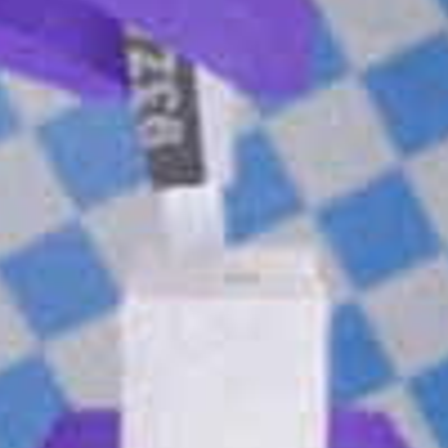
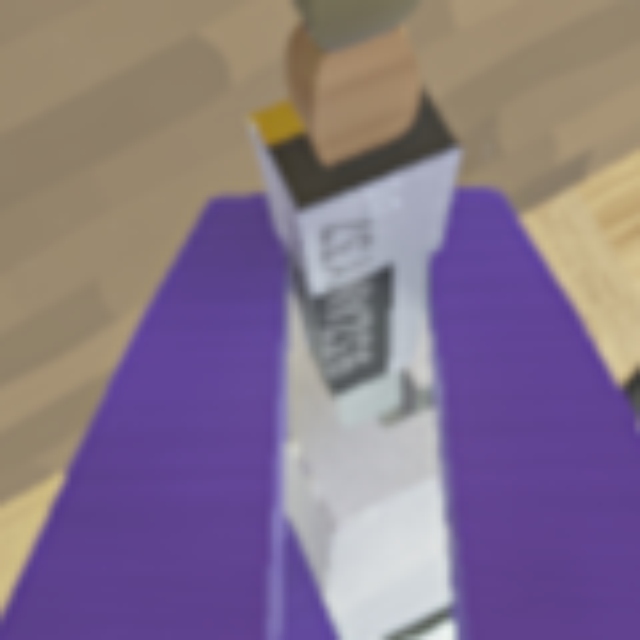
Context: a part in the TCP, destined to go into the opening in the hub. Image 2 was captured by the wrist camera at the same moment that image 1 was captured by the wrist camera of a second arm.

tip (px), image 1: (200, 255)
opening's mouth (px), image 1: (241, 277)
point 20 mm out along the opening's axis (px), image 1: (241, 28)
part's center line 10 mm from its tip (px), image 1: (188, 132)
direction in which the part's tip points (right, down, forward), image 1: [0.09, 0.99, 0.12]
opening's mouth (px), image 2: (398, 388)
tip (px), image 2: (360, 392)
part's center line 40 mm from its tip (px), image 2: (351, 63)
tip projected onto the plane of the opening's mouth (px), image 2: (358, 404)
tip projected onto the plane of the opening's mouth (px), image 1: (200, 277)
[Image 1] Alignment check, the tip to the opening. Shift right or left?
right
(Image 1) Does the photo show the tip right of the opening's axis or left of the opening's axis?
left
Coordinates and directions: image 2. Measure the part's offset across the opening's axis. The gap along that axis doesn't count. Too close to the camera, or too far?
Too close.
